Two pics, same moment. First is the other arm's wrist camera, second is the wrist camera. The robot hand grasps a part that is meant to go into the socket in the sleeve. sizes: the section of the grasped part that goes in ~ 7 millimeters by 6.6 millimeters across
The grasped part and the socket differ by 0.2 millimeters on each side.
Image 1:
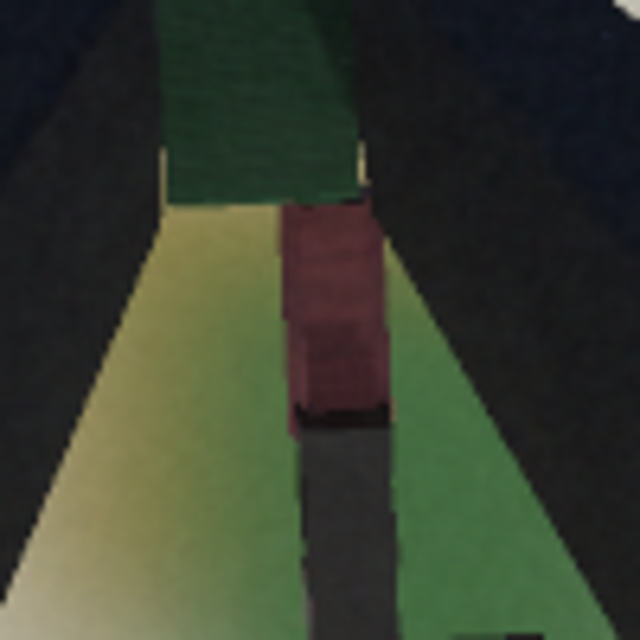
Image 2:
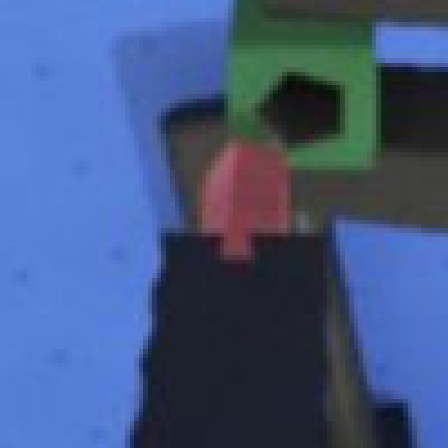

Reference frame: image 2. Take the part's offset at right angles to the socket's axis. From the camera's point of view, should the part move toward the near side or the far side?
Toward the near side.
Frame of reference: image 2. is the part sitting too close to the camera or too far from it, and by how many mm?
too far from the camera, 5 mm
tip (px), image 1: [330, 192]
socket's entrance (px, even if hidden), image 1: [262, 178]
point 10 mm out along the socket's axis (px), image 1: [270, 330]
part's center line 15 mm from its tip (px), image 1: [341, 414]
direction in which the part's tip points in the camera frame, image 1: [-0.05, -1.00, -0.08]
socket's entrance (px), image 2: [302, 111]
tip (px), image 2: [251, 171]
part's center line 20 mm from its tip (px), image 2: [241, 316]
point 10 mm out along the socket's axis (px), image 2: [301, 175]
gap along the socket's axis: 2 mm
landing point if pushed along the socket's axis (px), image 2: [252, 156]
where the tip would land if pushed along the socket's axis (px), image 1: [328, 155]
